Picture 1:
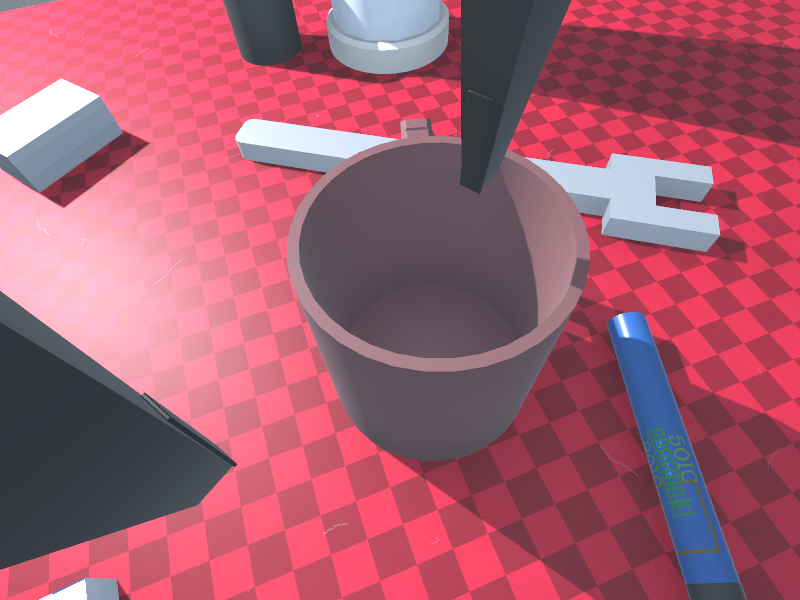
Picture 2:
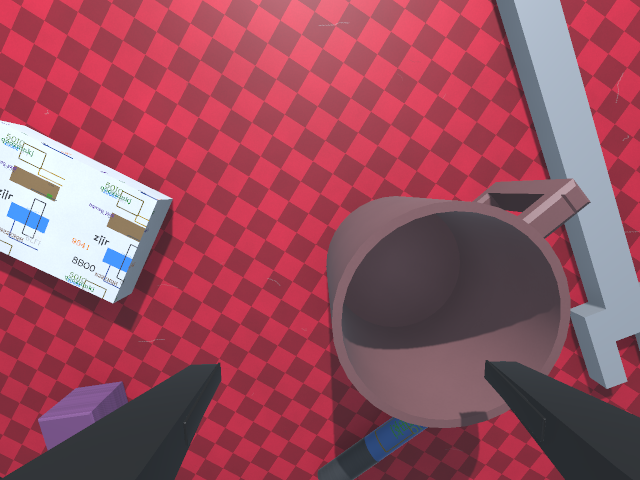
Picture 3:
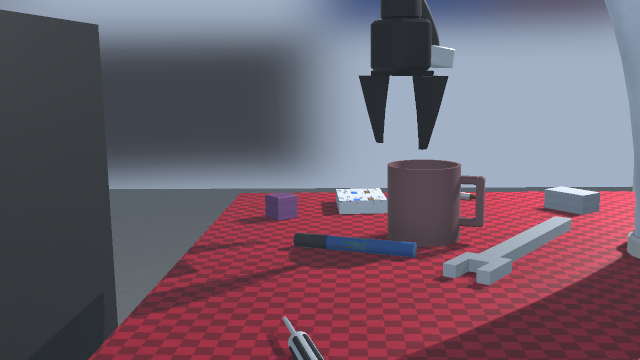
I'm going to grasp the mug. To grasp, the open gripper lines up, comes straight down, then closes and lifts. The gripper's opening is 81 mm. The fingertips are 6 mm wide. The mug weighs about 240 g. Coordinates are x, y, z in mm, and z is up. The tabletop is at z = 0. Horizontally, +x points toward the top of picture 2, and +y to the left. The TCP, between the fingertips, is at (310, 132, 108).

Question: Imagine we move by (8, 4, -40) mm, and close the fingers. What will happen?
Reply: It's held firmly, and lifts cleanly.

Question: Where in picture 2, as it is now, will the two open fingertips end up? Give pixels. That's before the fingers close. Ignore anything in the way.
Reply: (239, 301) and (429, 299)
